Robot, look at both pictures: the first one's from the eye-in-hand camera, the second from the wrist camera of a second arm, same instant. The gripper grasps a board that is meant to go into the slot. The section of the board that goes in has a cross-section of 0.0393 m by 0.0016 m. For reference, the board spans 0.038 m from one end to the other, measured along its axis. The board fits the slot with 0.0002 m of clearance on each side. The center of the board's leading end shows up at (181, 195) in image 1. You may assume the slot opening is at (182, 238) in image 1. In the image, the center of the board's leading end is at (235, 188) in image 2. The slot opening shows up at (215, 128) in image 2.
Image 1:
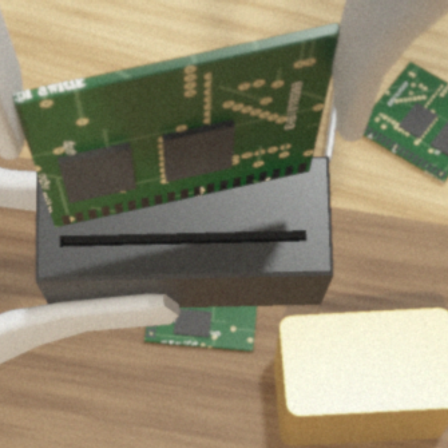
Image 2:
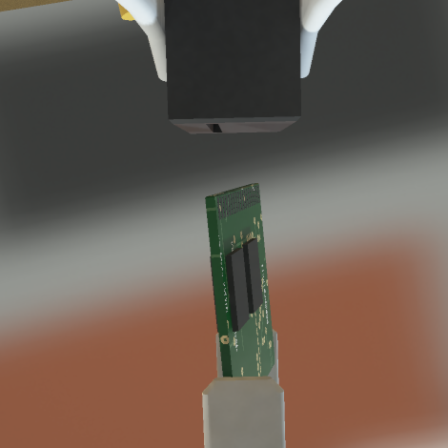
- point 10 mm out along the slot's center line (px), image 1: (181, 218)
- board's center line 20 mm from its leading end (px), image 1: (179, 134)
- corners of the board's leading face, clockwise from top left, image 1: (53, 218), (306, 163), (308, 172), (55, 228)
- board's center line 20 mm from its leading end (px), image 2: (245, 296)
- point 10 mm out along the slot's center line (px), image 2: (216, 184)
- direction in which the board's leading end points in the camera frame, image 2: [-0.09, -0.99, -0.13]
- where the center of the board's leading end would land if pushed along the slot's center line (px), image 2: (234, 128)
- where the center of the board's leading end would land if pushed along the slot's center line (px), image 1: (182, 218)

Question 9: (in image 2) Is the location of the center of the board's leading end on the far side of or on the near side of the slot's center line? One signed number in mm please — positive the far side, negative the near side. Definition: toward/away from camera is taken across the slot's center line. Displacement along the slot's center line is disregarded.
0.0

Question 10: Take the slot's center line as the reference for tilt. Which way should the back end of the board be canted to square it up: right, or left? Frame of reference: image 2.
It should be canted left.

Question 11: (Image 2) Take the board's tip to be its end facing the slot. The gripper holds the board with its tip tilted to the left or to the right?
The tip is tilted to the left.

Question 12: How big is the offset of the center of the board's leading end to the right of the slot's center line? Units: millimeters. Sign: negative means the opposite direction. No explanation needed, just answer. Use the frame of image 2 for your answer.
3.4

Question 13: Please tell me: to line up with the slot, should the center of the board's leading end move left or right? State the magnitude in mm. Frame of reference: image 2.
3.4 mm left

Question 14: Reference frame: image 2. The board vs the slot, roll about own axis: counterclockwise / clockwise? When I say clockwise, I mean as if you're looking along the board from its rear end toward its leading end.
counterclockwise

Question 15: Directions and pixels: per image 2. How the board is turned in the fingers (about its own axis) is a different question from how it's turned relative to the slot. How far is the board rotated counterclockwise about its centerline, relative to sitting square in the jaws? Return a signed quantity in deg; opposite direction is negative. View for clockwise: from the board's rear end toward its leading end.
10

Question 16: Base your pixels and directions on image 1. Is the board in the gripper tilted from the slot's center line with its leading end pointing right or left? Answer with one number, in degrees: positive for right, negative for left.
0
